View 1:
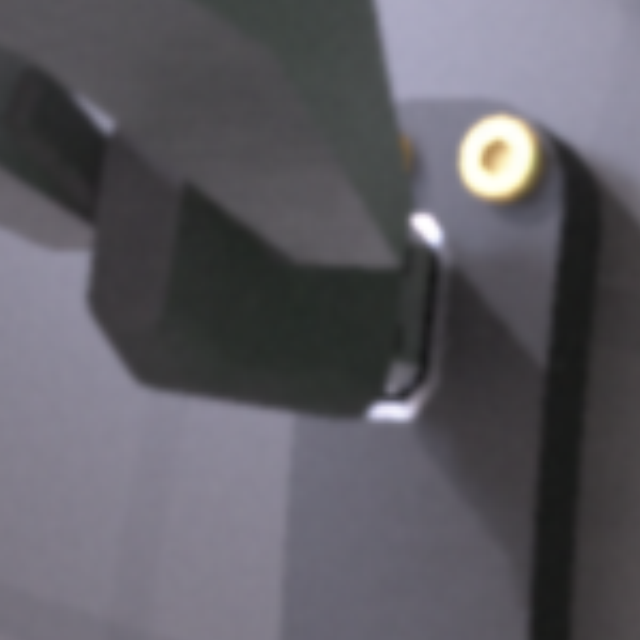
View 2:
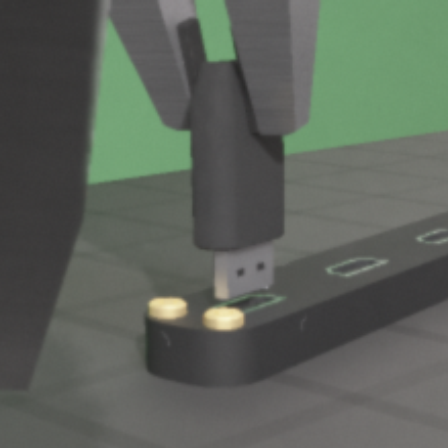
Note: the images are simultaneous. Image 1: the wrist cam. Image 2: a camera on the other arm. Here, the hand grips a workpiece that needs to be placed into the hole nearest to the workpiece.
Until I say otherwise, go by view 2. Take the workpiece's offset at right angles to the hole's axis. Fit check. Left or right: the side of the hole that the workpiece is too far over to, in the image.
Left
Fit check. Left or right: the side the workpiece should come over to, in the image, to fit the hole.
Right
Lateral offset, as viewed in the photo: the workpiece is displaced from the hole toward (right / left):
Left
